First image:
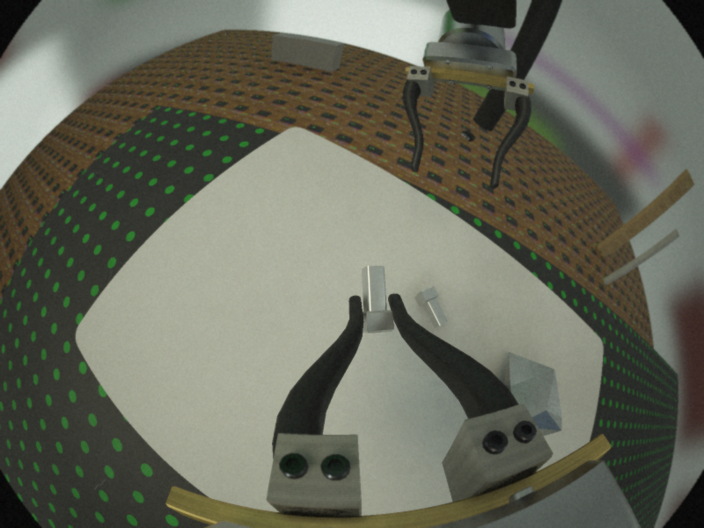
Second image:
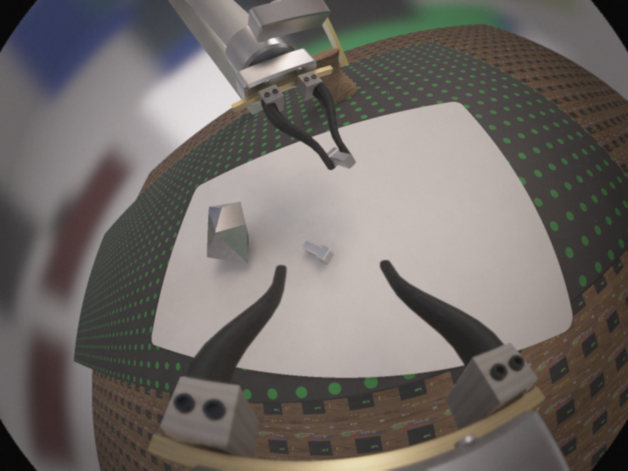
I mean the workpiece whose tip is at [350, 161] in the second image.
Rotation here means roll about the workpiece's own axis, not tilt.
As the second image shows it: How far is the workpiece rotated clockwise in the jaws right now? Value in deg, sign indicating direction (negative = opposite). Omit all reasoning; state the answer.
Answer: -15
